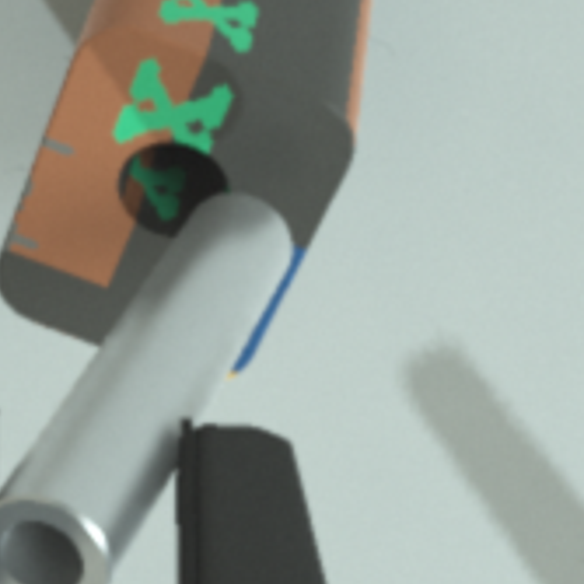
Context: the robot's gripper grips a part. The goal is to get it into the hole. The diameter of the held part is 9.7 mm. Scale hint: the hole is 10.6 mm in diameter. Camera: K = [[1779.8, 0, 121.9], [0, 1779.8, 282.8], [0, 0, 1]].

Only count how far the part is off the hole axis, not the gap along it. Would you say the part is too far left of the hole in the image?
No

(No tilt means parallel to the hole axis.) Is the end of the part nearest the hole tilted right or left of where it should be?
right

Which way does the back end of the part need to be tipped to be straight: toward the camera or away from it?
The back end needs to be tipped away from the camera.

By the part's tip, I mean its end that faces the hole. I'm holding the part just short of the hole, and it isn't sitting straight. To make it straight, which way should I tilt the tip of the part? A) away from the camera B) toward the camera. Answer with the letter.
B

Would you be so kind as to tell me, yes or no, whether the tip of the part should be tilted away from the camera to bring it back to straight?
No
